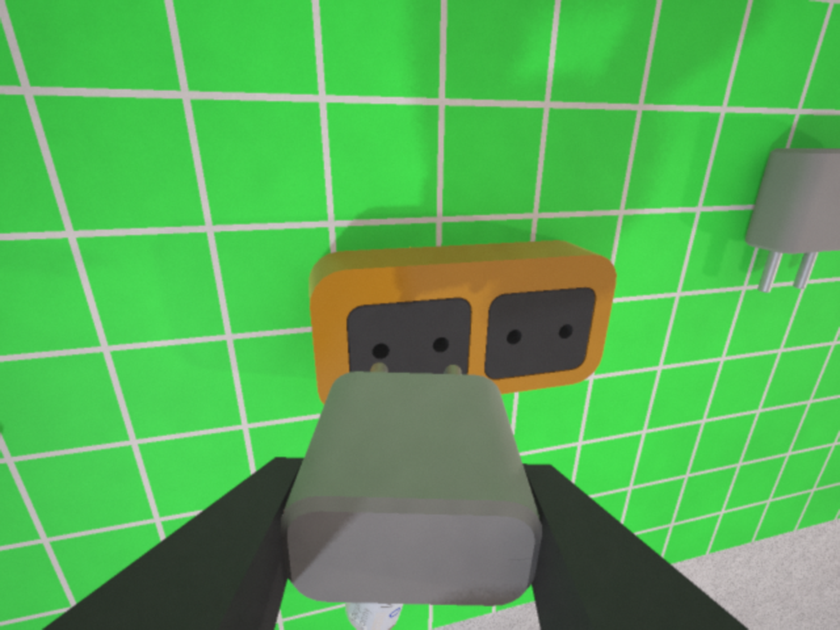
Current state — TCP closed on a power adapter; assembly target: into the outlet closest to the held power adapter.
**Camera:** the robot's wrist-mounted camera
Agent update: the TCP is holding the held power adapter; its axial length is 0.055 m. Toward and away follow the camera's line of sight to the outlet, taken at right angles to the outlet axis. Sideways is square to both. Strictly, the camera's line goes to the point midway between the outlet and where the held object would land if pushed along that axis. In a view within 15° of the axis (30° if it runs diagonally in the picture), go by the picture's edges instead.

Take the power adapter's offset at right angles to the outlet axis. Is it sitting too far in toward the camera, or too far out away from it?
Too far in toward the camera
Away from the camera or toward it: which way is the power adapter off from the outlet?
toward
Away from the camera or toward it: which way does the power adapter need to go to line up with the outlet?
away
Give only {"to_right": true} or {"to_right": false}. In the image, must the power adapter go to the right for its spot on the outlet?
{"to_right": true}
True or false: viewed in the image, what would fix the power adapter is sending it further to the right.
True
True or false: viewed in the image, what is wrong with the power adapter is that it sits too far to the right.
False
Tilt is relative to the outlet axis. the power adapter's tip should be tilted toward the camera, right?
yes
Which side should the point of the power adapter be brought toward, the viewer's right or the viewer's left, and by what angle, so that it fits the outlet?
The viewer's left, 13.1°
